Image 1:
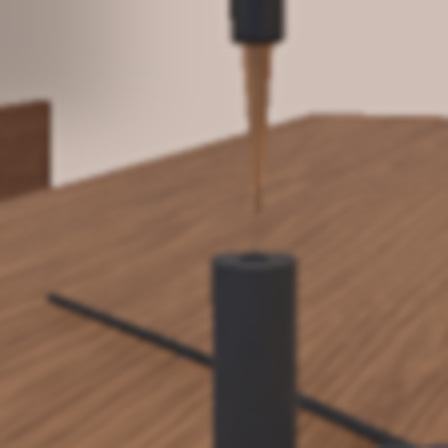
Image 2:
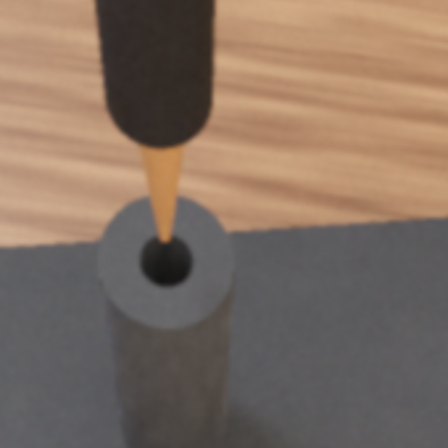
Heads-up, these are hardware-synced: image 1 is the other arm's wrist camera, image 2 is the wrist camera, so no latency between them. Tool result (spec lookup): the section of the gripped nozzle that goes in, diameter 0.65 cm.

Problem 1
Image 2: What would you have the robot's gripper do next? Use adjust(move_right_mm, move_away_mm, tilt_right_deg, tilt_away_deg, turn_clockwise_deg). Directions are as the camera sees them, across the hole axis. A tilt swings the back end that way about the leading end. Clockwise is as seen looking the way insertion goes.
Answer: adjust(0.0, 0.7, 0, 0, 0)
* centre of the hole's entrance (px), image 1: (254, 258)
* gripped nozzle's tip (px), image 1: (257, 213)
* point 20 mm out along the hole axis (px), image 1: (254, 160)
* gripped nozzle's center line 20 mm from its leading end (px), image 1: (257, 114)
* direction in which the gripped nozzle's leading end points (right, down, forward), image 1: [0.01, 1.00, 0.08]
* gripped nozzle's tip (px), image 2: (165, 236)
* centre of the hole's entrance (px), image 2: (166, 260)
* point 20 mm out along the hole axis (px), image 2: (163, 192)
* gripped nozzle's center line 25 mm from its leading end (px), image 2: (161, 141)
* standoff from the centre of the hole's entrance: 9 mm
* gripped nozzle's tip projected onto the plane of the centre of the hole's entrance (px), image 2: (166, 266)
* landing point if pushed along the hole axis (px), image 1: (257, 258)
